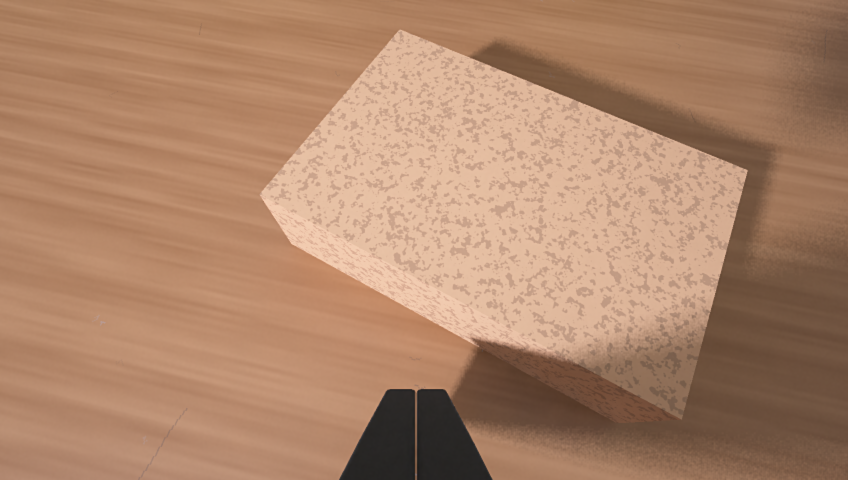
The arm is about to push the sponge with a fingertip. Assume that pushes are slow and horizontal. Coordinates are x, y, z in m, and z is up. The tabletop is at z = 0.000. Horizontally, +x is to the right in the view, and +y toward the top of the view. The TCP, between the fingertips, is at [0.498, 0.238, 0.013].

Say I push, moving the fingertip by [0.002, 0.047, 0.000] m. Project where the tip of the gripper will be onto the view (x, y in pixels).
[424, 221]

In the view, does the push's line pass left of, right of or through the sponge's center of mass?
Left of it

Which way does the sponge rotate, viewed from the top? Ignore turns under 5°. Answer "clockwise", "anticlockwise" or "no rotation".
clockwise
